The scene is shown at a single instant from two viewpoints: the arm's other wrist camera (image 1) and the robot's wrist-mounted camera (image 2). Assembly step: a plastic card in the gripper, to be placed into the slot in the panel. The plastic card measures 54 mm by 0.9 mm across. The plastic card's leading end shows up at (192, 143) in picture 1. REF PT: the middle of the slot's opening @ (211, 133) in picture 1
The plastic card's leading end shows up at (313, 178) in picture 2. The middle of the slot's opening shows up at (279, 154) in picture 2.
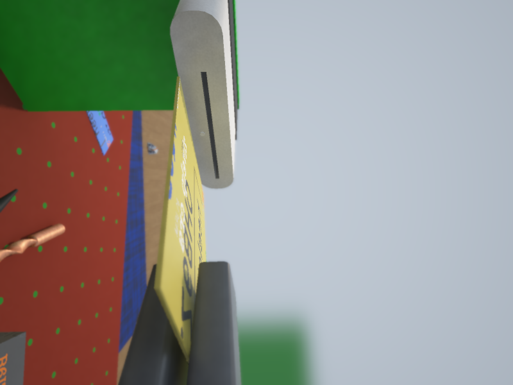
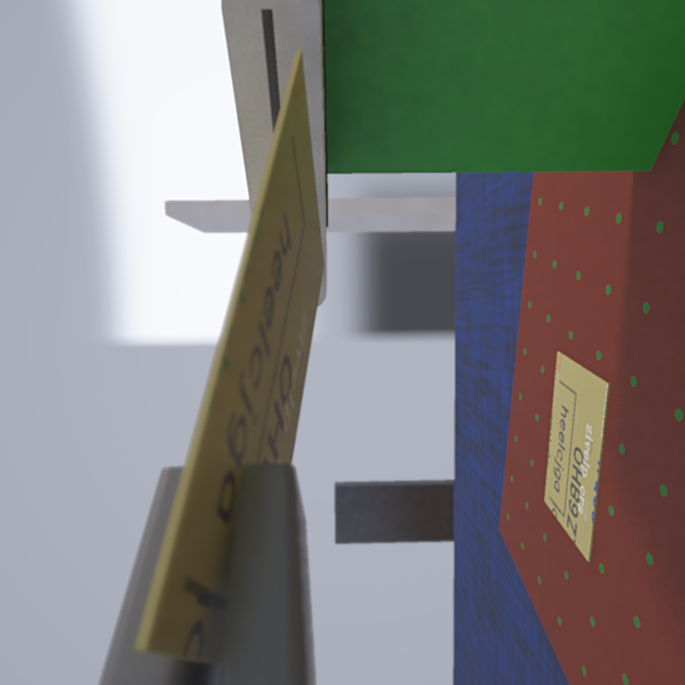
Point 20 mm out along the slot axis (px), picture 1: (207, 166)

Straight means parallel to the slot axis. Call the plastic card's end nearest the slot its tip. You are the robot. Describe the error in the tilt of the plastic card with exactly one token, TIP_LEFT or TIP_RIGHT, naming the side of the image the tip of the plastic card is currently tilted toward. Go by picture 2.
TIP_RIGHT

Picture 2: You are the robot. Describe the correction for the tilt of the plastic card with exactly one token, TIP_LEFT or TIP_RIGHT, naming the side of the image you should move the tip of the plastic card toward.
TIP_LEFT
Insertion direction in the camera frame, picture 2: [-0.02, -0.75, 0.66]
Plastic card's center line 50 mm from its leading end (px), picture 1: (191, 233)
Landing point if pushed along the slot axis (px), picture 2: (313, 158)
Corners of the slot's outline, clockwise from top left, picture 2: (261, 11), (272, 11), (292, 254), (284, 254)

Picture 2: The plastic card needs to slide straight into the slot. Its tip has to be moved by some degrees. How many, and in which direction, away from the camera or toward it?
10 degrees, away from the camera.

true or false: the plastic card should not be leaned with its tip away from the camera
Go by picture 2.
false
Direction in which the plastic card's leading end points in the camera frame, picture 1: [-0.15, -0.63, 0.76]
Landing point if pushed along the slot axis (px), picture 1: (194, 131)
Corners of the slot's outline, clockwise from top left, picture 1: (200, 72), (206, 72), (219, 178), (215, 178)
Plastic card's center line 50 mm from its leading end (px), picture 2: (269, 399)

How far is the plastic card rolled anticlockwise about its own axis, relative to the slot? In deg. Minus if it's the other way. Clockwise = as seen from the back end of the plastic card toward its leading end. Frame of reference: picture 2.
+2

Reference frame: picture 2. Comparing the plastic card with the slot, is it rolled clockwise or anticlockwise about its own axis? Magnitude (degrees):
Anticlockwise, 2 degrees

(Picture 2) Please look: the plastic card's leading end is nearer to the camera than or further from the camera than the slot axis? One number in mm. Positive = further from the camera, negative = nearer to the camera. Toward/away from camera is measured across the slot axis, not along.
0
